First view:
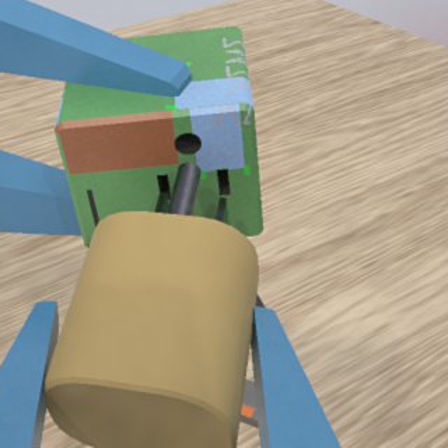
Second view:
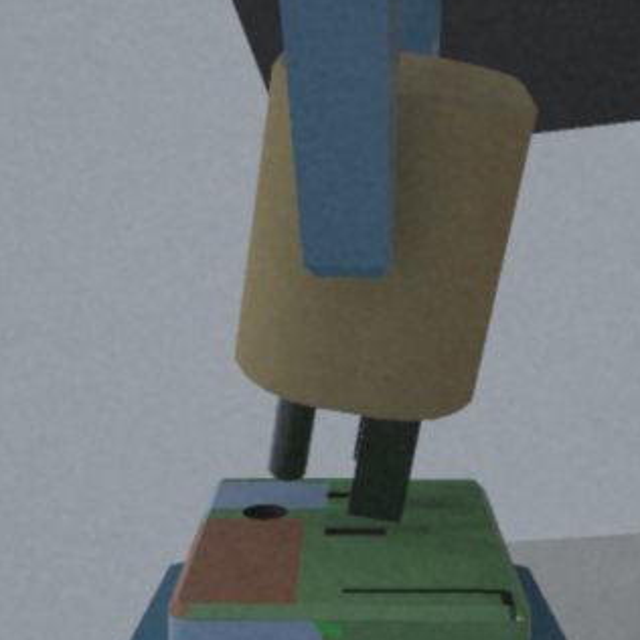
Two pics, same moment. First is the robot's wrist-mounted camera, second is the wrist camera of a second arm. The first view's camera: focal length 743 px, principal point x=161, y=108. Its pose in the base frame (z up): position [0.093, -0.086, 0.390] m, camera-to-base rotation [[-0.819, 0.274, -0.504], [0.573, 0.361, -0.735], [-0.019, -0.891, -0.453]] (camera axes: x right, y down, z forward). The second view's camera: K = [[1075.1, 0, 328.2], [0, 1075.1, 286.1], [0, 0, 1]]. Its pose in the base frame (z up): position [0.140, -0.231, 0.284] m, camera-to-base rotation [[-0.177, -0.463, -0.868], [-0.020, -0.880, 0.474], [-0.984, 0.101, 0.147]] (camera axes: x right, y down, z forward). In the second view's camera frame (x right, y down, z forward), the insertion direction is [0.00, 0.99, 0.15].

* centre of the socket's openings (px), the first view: x=191, y=166
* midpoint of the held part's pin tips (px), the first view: x=192, y=187
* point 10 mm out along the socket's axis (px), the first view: x=192, y=197
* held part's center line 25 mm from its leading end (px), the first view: x=168, y=291
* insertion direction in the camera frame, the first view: [0.02, -0.56, 0.83]
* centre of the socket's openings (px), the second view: x=313, y=512
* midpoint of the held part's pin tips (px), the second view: x=333, y=481
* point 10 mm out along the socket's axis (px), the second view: x=312, y=432
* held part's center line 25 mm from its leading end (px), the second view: x=367, y=292
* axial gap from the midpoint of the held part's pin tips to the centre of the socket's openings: 3.9 mm
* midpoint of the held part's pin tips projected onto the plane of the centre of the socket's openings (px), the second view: x=333, y=512
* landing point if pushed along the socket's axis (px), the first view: x=192, y=175
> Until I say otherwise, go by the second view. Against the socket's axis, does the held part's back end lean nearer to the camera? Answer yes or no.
yes
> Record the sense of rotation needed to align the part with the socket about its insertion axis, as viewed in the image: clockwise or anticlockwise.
anticlockwise
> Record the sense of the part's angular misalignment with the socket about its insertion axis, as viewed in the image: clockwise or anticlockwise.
clockwise
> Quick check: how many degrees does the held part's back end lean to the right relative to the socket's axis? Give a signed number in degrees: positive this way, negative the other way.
+8.7
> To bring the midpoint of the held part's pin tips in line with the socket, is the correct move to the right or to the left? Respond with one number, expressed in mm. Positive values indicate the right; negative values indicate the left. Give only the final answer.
-2.5
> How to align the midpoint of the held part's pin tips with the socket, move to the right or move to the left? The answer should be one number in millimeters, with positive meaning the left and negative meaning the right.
+2.5
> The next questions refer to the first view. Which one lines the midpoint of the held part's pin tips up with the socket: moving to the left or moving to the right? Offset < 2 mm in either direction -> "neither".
neither
